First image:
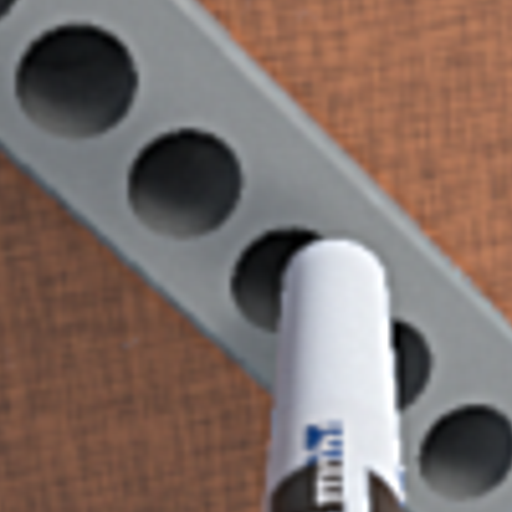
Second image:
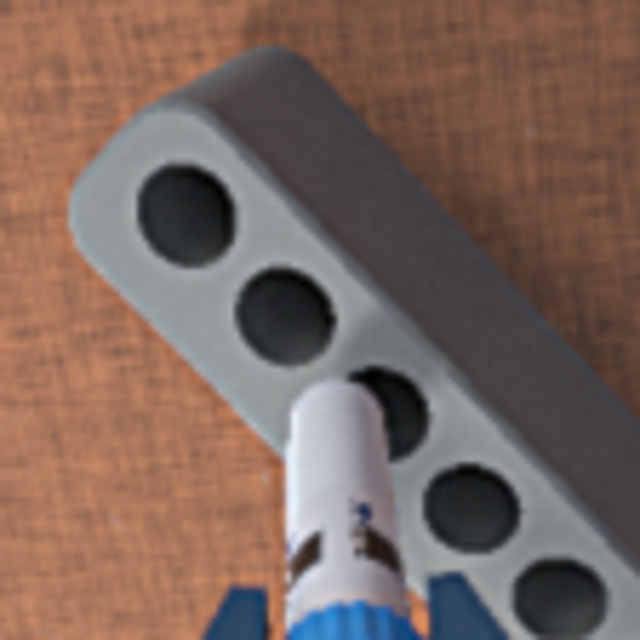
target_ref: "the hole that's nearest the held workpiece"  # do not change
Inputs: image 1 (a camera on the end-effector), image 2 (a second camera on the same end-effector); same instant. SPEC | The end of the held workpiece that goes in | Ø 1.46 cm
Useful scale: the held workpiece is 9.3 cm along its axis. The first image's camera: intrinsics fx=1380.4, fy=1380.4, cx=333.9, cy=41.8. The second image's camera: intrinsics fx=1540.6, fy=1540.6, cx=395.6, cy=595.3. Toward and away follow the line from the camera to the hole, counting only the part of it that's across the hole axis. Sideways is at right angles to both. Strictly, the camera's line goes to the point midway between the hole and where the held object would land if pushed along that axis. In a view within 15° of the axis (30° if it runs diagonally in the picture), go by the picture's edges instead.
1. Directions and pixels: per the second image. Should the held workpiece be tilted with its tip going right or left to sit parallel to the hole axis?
Right
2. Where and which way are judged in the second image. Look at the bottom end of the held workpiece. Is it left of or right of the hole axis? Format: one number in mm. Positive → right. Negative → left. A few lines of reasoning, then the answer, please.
Tip at (336, 422), hole at (379, 415)
Gap along the axis ≈ 3.5 mm
Pushed straight in, it lands at (341, 414)
Its miss has a component of 33.3 px left
Scale that way ≈ 6.27 px/mm
Offset = 33.3 / 6.27 = 5.3 mm
So: -5.3
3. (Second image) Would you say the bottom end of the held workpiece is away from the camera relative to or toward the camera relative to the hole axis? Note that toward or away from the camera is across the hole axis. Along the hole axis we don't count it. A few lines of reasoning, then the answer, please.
The second image: tip at (336, 422), hole at (379, 415)
The first image: tip at (334, 284), hole at (286, 280)
Let g be the gap along the axis, d the offset away from the second image's camera, and s the offset to the right in the second image
s ≈ -5.3 mm
In the second image it looks 4.4 mm out along the axis: 0.41 g + 0.91 d + 0.02 s = 4.4
In the first image it looks 4.1 mm out along the axis: 0.43 g - 0.46 d - 0.78 s = 4.1
Solving: g = 3.5 mm, d = 3.4 mm
So: Away
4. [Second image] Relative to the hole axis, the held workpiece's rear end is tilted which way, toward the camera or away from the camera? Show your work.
Tip at (336, 422)
50 mm back along its center line: (344, 549)
If it were straight, that would be at (249, 561)
The difference has a component of 52.9 px toward the camera
At about 6.67 px/mm, that's 52.9 / 6.67 = 7.9 mm
Its rear end leans asin(7.9 / 50) = 9° that way, so its tip points away from the camera
So: Toward
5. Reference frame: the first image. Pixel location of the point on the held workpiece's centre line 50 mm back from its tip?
(334, 475)
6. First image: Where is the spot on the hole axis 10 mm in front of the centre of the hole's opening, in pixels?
(301, 307)
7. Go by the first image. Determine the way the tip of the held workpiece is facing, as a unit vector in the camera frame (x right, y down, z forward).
[0.00, -0.25, 0.97]
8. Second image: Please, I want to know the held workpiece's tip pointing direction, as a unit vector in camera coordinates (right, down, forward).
[-0.06, -0.43, 0.90]
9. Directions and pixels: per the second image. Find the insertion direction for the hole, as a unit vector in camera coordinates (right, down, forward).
[0.19, -0.46, 0.87]
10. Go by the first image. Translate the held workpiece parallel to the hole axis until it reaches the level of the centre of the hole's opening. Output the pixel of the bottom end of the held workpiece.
(328, 275)
